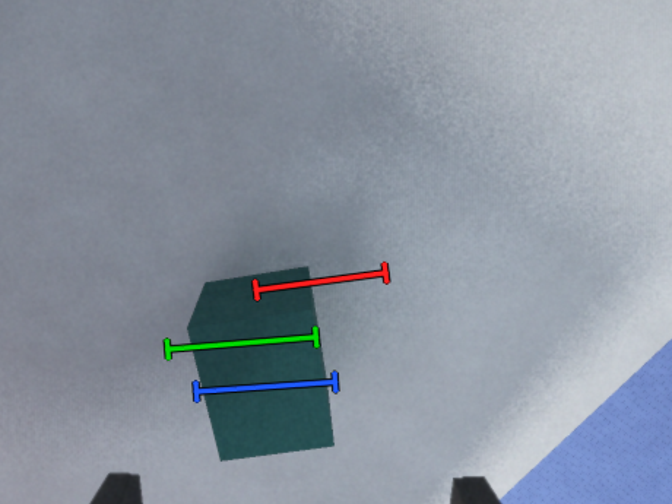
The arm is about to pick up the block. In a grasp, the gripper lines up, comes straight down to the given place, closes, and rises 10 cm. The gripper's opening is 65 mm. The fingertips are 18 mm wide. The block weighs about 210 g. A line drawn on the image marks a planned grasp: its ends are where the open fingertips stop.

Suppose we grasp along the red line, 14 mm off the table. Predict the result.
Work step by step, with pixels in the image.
Open fingertips: (256, 290) and (385, 272)
Way in: a finger hits the block at (245, 319).
Answer: A finger hits the block on the way in.
